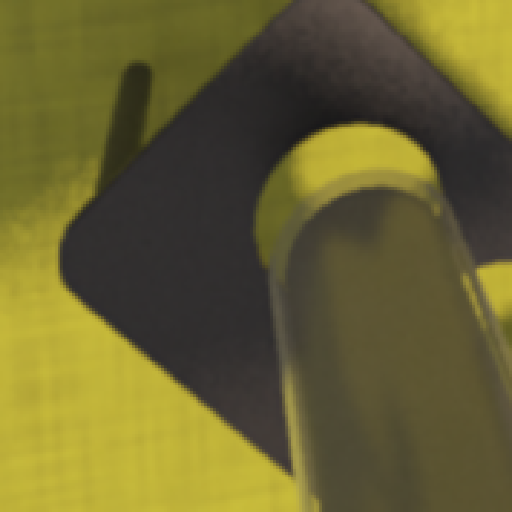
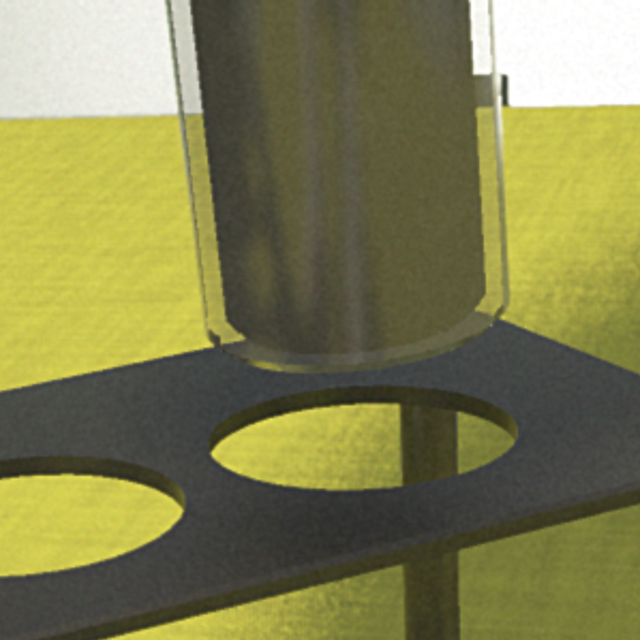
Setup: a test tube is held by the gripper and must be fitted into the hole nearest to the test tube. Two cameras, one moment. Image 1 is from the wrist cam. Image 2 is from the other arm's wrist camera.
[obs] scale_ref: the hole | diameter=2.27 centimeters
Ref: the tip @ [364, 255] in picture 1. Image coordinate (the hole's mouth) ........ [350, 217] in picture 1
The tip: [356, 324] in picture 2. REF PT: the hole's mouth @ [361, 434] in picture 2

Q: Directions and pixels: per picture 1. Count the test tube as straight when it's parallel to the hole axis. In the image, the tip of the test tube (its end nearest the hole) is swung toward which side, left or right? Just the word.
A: left

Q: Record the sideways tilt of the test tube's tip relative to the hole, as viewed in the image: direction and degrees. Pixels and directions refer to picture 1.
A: Left, 3°

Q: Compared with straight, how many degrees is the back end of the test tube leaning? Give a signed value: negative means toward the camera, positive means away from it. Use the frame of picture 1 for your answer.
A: +3°

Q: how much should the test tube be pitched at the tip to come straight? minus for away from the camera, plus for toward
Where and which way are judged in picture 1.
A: -3°

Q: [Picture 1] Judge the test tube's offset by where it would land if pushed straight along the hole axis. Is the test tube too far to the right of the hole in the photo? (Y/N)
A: Y
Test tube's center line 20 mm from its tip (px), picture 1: [397, 375]
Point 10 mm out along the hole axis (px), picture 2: [357, 302]
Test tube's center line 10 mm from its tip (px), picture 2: [344, 188]
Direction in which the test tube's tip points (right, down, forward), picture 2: [0.15, 0.88, 0.44]
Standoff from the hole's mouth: 8.7 mm
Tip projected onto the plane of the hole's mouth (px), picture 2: [359, 438]
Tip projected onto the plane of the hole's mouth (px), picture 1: [357, 215]
